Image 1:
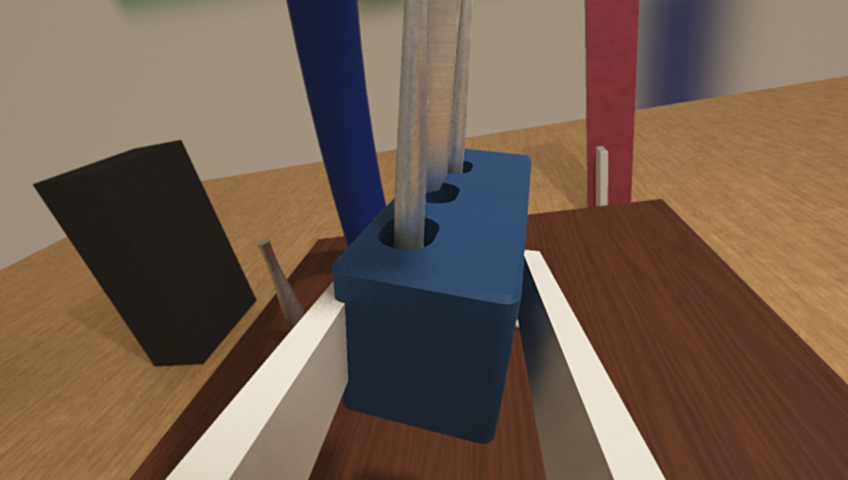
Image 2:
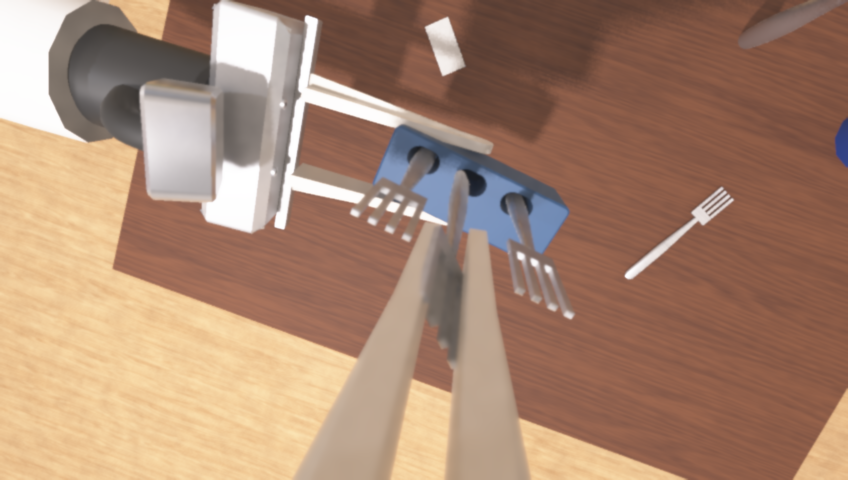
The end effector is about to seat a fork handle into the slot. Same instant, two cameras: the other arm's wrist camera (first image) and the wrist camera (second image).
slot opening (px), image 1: [436, 192]
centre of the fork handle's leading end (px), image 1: [429, 189]
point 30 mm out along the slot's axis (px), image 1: [443, 75]
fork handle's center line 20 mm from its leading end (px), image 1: [433, 111]
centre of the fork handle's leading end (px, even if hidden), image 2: [462, 178]
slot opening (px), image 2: [470, 183]
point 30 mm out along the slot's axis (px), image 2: [468, 200]
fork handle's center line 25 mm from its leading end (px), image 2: [460, 191]
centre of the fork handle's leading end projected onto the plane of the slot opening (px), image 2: [462, 177]
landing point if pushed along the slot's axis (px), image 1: [428, 197]
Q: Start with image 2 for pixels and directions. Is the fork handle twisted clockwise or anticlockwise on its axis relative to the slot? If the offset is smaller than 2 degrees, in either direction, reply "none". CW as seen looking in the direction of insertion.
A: clockwise
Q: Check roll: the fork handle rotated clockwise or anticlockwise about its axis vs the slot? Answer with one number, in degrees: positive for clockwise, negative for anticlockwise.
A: 40.9
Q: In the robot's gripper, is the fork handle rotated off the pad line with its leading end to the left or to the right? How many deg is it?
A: 0.0 degrees
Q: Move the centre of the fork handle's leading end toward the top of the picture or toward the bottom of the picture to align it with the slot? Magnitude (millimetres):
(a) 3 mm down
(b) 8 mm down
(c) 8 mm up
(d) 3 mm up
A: a
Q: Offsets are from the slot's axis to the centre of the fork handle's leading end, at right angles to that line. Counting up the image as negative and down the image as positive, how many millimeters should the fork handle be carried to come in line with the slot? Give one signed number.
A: +3 mm
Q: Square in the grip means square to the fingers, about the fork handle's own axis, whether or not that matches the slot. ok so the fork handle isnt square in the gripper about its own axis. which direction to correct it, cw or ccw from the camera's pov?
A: cw
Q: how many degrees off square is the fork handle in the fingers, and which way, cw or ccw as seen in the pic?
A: 30.6° ccw
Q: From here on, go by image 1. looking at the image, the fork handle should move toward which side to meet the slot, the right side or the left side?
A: the right side
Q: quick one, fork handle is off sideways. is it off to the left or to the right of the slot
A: to the left
